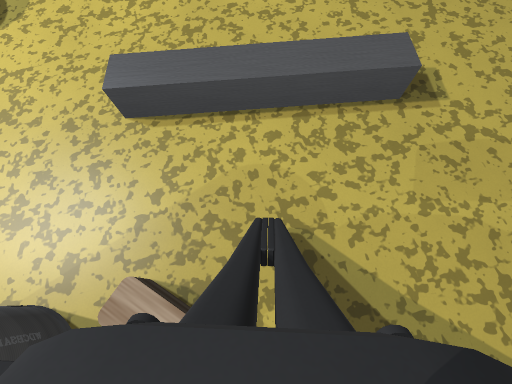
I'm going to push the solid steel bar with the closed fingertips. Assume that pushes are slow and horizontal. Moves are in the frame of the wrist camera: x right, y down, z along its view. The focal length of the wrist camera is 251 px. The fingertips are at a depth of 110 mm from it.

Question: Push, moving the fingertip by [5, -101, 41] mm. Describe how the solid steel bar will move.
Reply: It slides, and turns counterclockwise by about 25° (seen from above).

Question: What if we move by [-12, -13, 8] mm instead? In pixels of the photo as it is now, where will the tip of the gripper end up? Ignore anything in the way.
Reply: [242, 193]

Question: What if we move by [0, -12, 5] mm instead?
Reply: [267, 195]
